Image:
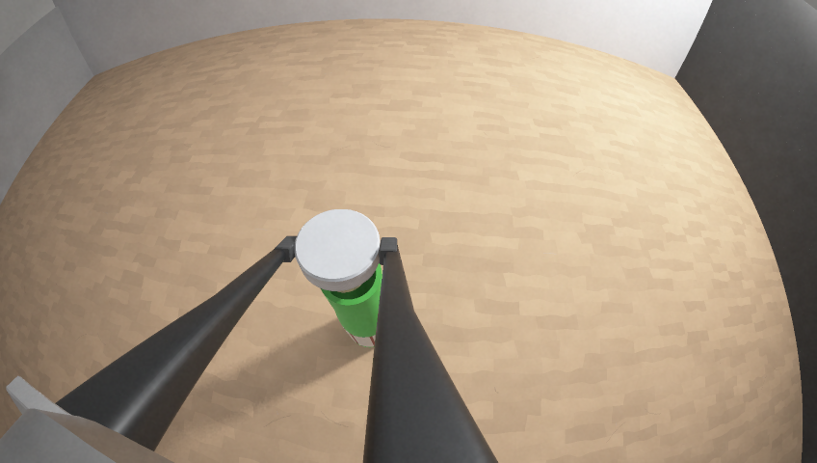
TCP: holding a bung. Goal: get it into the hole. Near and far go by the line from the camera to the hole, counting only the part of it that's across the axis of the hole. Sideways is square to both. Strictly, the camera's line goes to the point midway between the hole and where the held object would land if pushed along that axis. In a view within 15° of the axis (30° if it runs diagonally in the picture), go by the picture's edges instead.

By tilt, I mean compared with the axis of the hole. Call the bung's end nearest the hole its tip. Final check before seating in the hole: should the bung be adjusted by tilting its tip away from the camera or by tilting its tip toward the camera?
It should be adjusted by tilting its tip 4° away from the camera.
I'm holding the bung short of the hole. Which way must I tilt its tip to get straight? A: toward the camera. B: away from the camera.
B
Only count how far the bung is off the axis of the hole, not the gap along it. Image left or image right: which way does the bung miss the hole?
Image left
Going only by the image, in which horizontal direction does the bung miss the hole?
Leftward
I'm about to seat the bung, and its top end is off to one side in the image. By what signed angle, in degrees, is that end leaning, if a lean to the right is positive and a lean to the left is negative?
3°
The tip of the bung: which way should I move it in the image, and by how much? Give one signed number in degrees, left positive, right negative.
-3°
